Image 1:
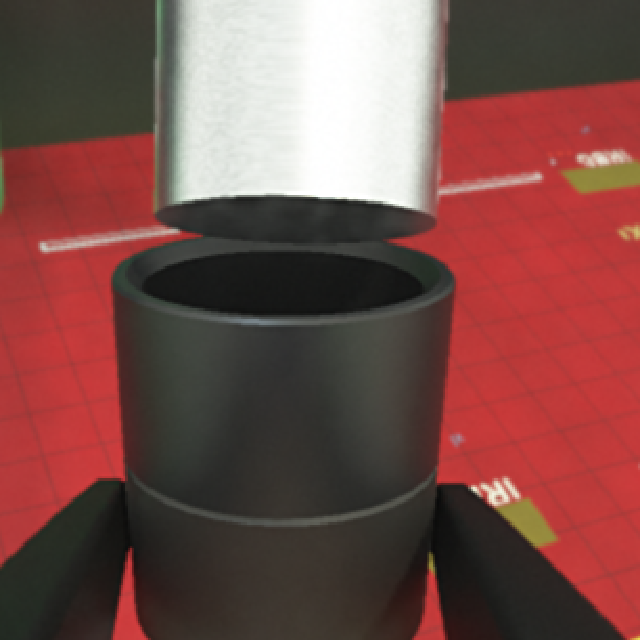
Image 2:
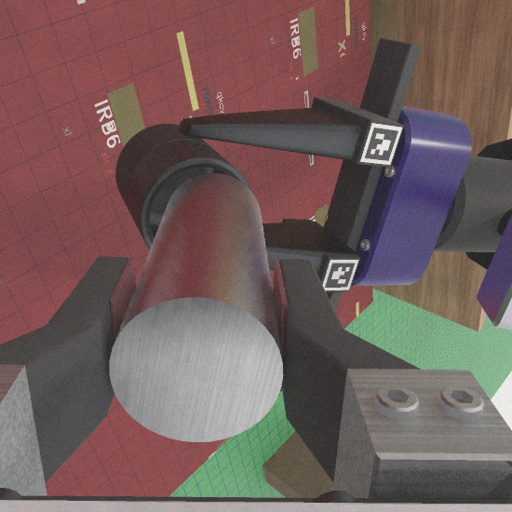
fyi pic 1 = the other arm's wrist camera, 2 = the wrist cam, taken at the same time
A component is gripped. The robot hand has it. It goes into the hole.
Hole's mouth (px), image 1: (282, 268)
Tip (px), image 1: (295, 222)
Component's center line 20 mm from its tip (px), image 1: (301, 33)
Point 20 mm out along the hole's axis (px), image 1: (284, 80)
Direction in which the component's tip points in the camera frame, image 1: [-0.03, 0.99, 0.10]
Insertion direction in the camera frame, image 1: [0.00, 0.89, 0.46]
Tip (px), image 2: (213, 220)
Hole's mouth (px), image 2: (199, 216)
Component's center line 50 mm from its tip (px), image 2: (205, 288)
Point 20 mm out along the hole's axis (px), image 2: (219, 241)
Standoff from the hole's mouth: 5.8 mm
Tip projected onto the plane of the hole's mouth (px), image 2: (207, 213)
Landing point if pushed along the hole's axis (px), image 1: (294, 275)
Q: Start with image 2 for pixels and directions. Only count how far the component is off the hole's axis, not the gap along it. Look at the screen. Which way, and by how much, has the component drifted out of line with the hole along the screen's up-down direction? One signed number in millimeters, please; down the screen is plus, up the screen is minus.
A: -0.7 mm
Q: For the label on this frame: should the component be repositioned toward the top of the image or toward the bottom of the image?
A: Bottom
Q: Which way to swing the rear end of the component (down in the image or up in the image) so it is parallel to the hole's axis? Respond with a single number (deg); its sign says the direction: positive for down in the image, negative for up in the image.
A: 6
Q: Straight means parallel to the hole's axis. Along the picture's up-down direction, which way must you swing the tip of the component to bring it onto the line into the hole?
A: Upward
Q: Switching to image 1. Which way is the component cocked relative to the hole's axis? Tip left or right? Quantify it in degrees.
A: Left, 1°
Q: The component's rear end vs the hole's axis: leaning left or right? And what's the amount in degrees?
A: Right, 1°
